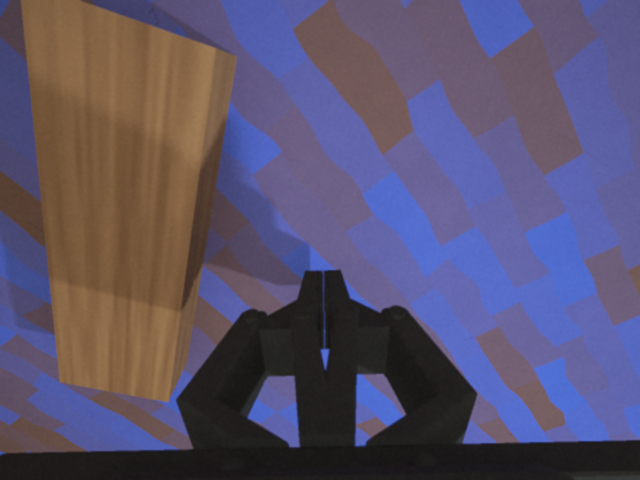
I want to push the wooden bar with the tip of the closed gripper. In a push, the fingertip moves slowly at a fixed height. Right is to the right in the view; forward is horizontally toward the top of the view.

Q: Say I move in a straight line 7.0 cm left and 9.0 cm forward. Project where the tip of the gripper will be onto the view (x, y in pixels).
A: [58, 13]

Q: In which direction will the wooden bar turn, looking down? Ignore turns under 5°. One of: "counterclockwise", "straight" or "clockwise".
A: counterclockwise

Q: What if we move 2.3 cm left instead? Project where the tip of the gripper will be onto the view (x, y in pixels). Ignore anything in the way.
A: [265, 291]

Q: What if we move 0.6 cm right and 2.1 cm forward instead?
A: [339, 243]
